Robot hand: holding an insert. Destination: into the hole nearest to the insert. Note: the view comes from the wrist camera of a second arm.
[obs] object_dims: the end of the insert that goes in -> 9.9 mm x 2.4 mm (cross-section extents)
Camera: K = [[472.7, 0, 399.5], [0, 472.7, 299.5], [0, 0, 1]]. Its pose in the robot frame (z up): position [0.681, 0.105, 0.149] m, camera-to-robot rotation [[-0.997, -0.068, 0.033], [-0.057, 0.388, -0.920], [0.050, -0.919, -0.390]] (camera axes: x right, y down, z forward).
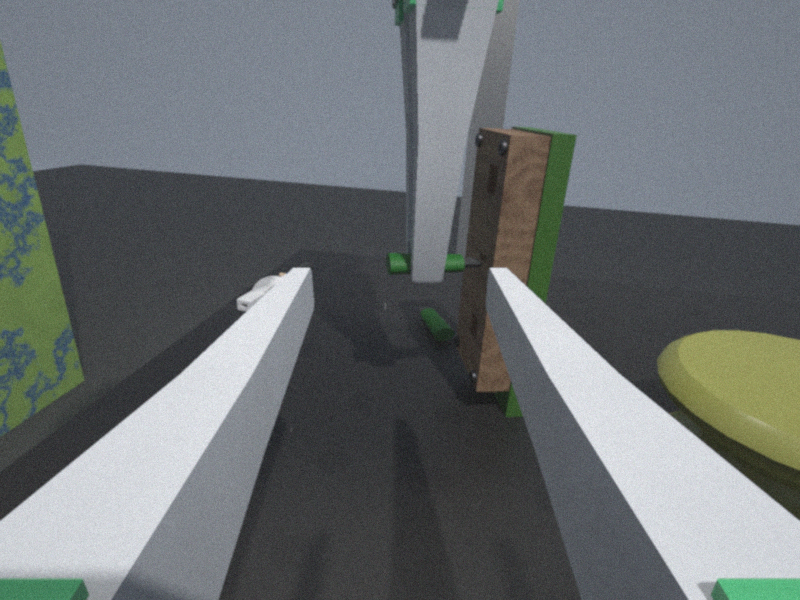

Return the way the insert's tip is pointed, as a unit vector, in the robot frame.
[-0.97, -0.23, 0.00]
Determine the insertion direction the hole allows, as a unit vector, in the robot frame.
[-0.99, -0.17, 0.00]
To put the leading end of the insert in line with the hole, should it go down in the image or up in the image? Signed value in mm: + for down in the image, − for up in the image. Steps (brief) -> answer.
Tip at [479, 262], hole at [482, 257]
Gap along the axis ≈ 1.8 mm
Pushed straight in, it lands at [483, 262]
Its miss has a component of 5.3 px down in the image
Scale that way ≈ 2.08 px/mm
Offset = 5.3 / 2.08 = 2.5 mm
=> -2.5
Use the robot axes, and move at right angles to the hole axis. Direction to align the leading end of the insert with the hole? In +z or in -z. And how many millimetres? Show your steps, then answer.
Move down in the image ≈ -2.6 mm, along [-0.05, 0.31, -0.95]
Move away from the camera ≈ 1.4 mm, along [0.16, -0.94, -0.31]
z: -2.6 × -0.95 + 1.4 × -0.31 = 2.0 mm
=> +z, 2.0 mm
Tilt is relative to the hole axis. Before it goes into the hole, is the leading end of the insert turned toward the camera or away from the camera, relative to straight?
away
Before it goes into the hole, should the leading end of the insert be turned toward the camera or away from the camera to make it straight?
toward
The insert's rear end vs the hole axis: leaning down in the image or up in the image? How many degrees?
down, 1 degree
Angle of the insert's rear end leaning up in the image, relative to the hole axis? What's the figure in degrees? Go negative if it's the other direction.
-1
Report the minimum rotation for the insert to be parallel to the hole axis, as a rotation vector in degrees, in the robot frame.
[0, 0, -4]
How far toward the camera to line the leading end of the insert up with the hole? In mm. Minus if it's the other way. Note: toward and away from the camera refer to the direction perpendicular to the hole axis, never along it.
-1.4
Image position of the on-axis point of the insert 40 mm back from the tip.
[398, 263]
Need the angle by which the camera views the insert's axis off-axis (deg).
70 degrees
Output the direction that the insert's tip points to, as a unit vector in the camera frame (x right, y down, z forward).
[0.98, -0.03, 0.18]
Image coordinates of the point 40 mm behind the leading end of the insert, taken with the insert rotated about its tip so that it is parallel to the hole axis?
[397, 261]
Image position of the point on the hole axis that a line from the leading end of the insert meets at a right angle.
[479, 257]
